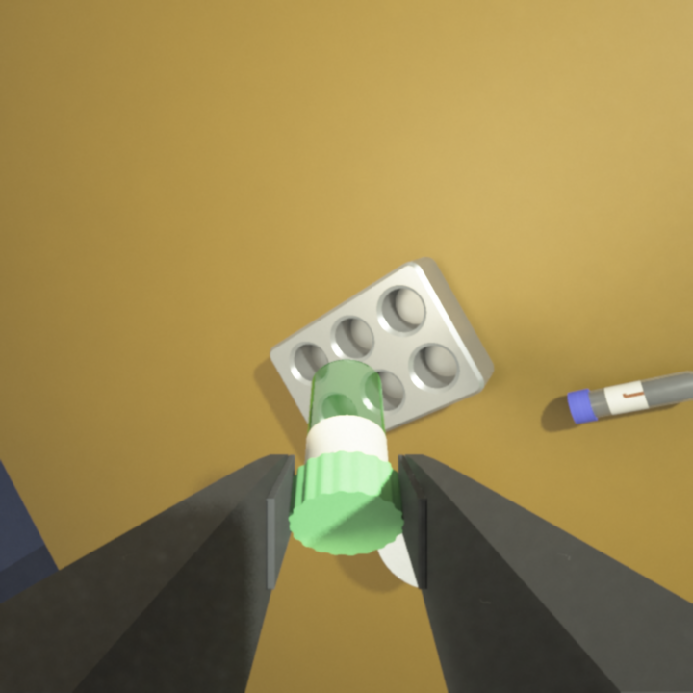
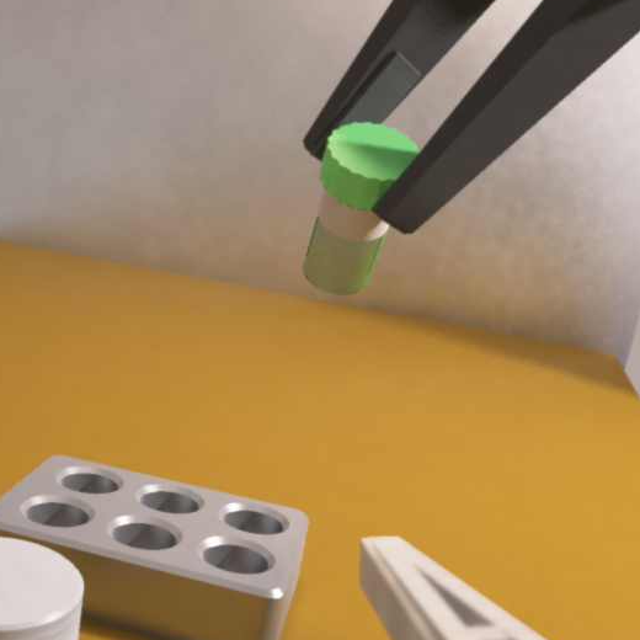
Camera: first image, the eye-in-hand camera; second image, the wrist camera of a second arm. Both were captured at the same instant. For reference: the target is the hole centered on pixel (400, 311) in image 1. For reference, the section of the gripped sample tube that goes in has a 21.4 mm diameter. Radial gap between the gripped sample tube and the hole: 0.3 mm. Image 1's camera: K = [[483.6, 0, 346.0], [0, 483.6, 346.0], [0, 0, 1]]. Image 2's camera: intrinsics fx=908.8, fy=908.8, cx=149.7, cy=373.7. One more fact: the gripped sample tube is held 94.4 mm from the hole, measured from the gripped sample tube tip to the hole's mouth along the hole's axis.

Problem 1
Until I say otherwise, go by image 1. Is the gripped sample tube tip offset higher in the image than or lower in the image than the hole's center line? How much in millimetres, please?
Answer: Lower, 1.9 mm
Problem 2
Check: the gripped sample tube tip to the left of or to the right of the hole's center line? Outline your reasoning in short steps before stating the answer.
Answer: Tip at (346, 384), hole at (400, 311)
Gap along the axis ≈ 94.4 mm
Pushed straight in, it lands at (436, 319)
Its miss has a component of 35.8 px to the right
Scale that way ≈ 2.0 px/mm
Offset = 35.8 / 2.0 = 17.9 mm
So: Right
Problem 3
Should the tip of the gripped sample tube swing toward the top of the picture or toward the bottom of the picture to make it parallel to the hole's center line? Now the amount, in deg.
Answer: Down, 22 deg
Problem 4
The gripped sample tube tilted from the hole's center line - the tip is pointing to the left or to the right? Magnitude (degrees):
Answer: Left, 25 deg
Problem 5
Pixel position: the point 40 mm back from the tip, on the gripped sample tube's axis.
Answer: (346, 497)
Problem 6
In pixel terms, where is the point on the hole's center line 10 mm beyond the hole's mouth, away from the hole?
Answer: (393, 315)
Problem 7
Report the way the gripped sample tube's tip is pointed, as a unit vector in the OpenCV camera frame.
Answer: [0.00, -0.62, 0.78]
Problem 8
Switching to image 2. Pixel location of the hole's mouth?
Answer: (253, 518)
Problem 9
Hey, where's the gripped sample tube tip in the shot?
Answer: (334, 273)
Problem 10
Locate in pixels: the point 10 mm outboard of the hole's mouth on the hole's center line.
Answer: (258, 493)
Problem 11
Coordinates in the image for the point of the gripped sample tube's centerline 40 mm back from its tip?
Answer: (367, 172)
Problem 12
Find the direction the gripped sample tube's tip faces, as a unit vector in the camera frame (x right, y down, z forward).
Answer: [-0.08, 0.64, 0.76]
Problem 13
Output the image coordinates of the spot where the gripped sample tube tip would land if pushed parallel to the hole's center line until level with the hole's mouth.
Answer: (286, 539)
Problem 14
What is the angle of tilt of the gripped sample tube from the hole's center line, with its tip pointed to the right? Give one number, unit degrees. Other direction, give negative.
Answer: -5
